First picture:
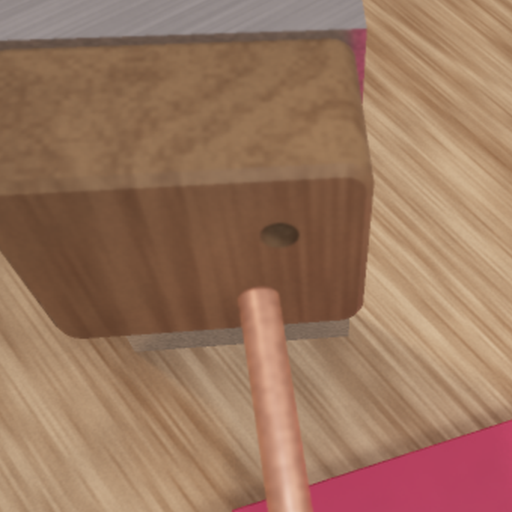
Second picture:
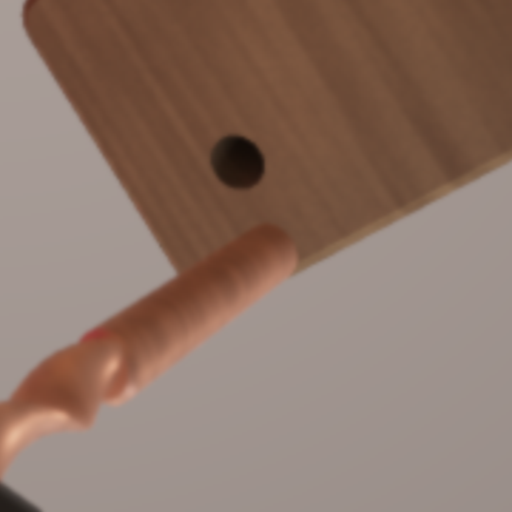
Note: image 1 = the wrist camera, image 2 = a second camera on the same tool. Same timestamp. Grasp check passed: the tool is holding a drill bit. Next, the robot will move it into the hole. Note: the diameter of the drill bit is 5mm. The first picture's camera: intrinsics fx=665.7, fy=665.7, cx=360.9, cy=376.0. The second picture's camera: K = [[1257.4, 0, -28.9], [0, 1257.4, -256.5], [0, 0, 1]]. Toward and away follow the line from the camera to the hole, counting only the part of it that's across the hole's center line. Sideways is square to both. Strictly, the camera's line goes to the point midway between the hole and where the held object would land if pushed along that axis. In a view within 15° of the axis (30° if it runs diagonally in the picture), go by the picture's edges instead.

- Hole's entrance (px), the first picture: (279,235)
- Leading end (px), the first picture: (257,293)
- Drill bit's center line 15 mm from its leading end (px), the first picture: (275,410)
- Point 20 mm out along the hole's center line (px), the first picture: (288,362)
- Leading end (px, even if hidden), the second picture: (272,250)
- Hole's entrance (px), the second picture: (237,162)
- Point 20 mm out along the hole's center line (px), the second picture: (189,236)
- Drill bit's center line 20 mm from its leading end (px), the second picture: (181,314)
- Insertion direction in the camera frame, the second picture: [0.40, -0.02, 0.92]
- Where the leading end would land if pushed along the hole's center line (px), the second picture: (296,200)
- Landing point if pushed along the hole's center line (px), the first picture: (253,209)
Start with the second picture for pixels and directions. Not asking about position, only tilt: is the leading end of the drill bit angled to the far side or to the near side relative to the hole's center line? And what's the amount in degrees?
1 degree to the far side
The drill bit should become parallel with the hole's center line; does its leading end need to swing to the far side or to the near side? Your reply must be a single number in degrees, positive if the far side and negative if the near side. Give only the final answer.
-1
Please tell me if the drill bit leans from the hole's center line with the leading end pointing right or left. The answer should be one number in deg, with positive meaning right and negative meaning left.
12
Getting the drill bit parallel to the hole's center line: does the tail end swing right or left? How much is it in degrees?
12 degrees right
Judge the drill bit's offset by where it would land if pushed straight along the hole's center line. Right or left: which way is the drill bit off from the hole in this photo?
It's off to the right.
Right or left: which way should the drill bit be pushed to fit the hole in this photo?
It should be pushed to the left.
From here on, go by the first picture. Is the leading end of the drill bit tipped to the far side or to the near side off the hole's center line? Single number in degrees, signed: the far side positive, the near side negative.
-11
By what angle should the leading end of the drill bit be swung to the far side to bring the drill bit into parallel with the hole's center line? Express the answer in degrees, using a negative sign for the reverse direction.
11
